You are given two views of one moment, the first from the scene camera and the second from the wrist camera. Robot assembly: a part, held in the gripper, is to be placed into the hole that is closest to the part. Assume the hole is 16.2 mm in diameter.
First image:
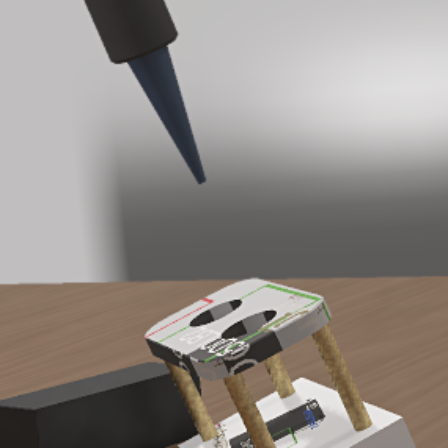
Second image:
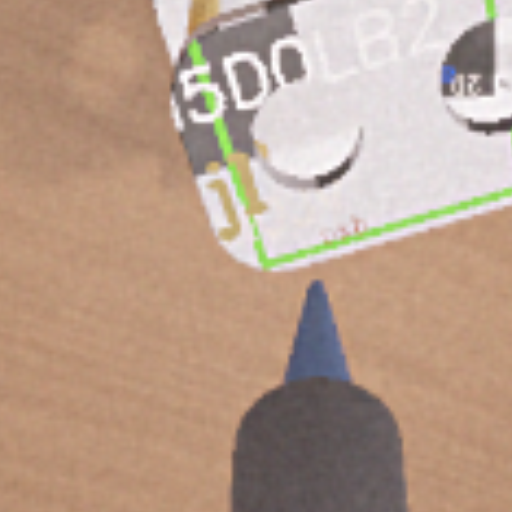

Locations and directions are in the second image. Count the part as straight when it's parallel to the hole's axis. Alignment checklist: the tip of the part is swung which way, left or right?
right
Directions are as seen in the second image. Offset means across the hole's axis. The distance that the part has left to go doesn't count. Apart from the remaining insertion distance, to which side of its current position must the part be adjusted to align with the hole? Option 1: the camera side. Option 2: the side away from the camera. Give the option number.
1
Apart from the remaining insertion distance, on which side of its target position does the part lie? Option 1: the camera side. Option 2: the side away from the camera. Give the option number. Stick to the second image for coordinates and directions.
2
